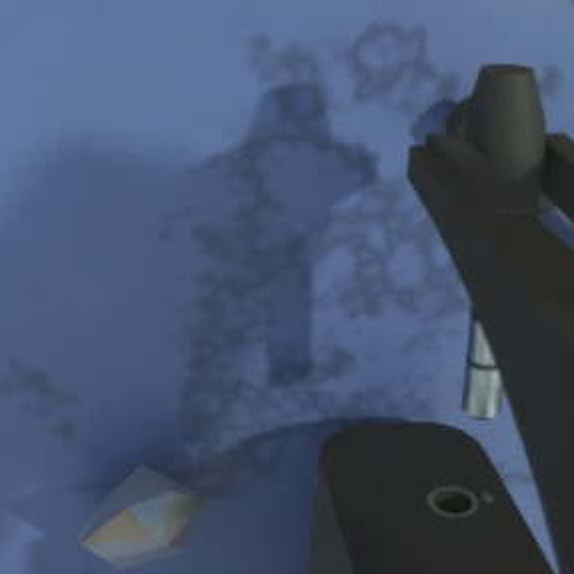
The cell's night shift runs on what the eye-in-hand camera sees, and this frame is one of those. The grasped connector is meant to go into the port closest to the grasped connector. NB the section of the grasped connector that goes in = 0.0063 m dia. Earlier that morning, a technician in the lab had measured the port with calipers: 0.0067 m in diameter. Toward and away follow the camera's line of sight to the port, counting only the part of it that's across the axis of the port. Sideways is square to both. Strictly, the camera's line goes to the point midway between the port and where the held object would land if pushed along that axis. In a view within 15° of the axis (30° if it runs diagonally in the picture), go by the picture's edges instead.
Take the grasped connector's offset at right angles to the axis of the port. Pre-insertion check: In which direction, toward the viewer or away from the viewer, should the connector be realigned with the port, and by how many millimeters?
Away from the viewer, 2.3 mm
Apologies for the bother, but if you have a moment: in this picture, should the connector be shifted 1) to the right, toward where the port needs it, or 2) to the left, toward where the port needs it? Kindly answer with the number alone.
2
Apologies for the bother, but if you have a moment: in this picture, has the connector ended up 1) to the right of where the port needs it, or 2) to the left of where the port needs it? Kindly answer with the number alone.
1
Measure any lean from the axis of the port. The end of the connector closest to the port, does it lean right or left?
It leans right.
